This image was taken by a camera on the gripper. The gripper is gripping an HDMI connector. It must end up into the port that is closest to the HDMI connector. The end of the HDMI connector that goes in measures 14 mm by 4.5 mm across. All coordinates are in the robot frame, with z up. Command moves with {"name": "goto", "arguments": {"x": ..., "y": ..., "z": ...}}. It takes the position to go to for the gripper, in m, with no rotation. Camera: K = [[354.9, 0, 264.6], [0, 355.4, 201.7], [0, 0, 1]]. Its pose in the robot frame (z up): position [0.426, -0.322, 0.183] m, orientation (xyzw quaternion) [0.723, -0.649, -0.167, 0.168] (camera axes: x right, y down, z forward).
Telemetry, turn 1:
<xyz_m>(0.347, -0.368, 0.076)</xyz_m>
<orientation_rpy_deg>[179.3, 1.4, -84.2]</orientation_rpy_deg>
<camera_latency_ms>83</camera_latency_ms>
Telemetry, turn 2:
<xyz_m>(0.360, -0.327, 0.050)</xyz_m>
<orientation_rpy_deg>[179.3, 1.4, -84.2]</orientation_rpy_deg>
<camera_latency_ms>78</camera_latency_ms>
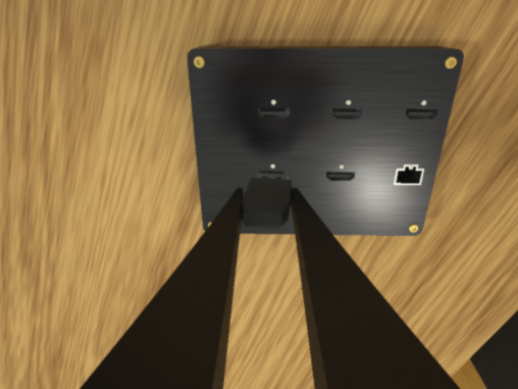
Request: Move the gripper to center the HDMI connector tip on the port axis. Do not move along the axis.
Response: {"name": "goto", "arguments": {"x": 0.353, "y": -0.328, "z": 0.050}}

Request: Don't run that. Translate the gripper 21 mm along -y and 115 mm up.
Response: {"name": "goto", "arguments": {"x": 0.360, "y": -0.348, "z": 0.165}}

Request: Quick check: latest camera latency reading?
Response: 78 ms

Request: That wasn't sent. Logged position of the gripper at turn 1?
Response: (0.347, -0.368, 0.076)
